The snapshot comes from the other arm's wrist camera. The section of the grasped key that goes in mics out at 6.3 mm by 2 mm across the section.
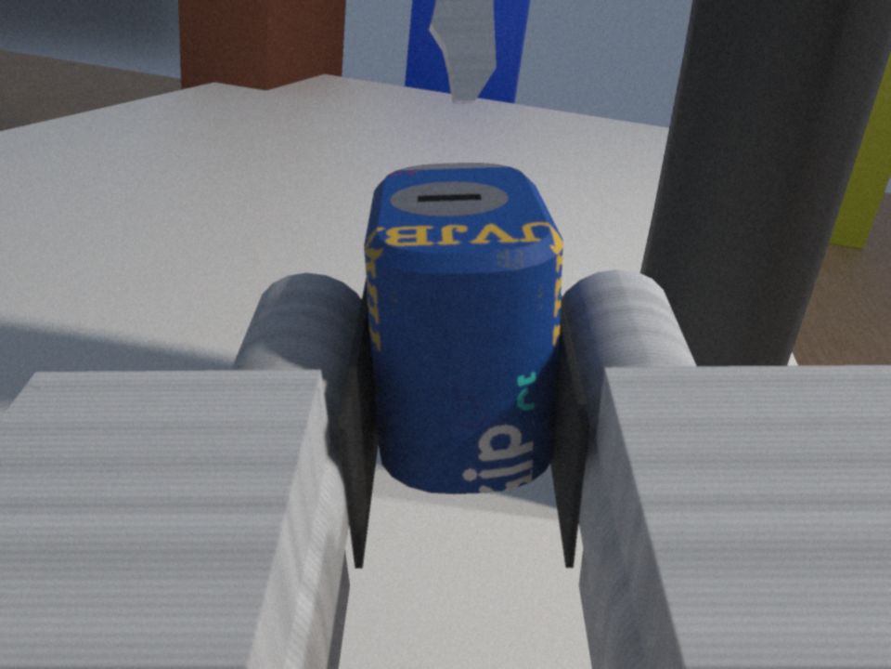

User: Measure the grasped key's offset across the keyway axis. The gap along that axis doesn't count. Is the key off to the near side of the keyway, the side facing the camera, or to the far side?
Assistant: near
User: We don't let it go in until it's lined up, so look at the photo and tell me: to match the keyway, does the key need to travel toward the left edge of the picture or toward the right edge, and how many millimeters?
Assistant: Toward the left edge, 2 mm
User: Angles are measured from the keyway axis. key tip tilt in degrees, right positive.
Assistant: 2.1
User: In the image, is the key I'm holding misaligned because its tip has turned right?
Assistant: Yes
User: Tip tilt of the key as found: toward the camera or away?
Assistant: As found, the tip is tilted 19.7° toward the camera.
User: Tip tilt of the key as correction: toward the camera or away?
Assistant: As correction, the tip should be tilted 19.7° away from the camera.
